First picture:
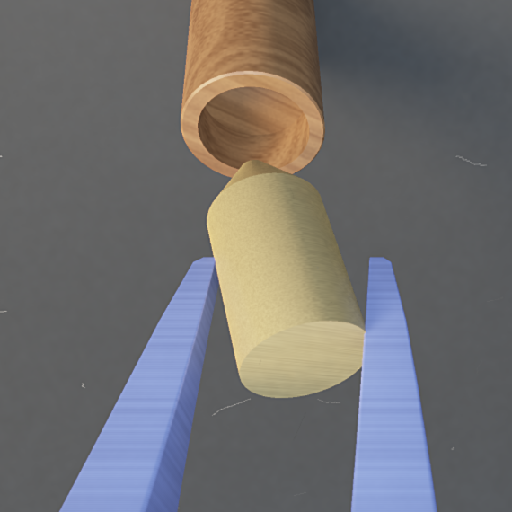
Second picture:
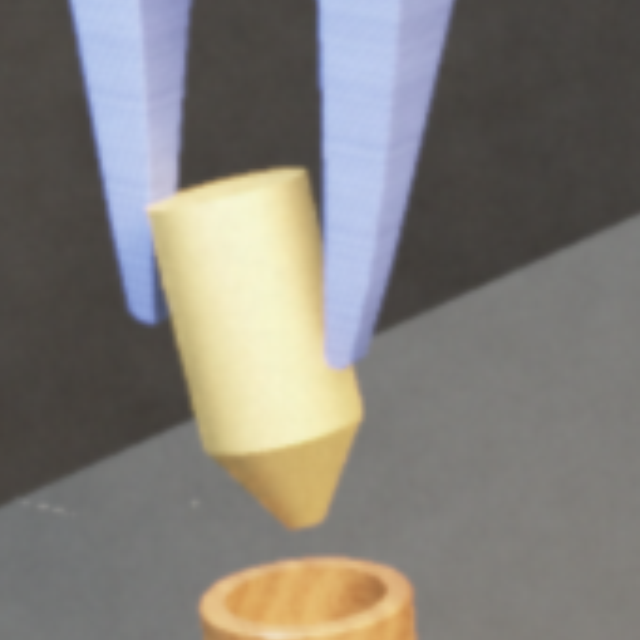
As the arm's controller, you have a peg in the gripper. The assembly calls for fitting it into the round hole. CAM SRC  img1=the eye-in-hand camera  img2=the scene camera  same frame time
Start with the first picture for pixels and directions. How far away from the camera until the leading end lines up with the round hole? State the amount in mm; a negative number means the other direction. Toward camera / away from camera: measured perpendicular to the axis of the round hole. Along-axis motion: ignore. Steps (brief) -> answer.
The first picture: leading end at (253, 169), round hole at (254, 131)
The second picture: leading end at (305, 522), round hole at (305, 595)
Let g be the gap along the axis, d the offset away from the first picture's camera, and s the offset to the right in the first picture
s ≈ -0.2 mm
In the first picture it looks 7.2 mm out along the axis: 0.65 g + 0.76 d = 7.2
In the second picture it looks 9.6 mm out along the axis: 0.94 g + 0.25 d + 0.25 s = 9.6
Solving: g = 10.0 mm, d = 0.9 mm
=> -0.9

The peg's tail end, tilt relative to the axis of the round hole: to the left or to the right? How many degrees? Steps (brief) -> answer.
Leading end at (253, 169)
30 mm back along its center line: (286, 287)
If it were straight, that would be at (253, 292)
The difference has a component of 33.2 px to the right
At about 5.99 px/mm, that's 33.2 / 5.99 = 5.5 mm
Its tail end leans asin(5.5 / 30) = 11° that way, so its leading end points to the left
=> 11° right
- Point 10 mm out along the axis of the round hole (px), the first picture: (254, 165)
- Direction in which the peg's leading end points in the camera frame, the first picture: [-0.32, -0.77, 0.55]
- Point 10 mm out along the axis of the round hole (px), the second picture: (299, 524)
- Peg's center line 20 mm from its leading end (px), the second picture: (270, 377)
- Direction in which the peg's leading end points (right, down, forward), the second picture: [0.24, 0.95, 0.22]
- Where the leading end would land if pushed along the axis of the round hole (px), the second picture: (311, 593)
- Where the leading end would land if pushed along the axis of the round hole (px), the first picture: (253, 135)

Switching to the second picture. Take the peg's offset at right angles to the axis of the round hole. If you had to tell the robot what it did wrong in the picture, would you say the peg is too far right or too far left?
I'd say it's too far right.
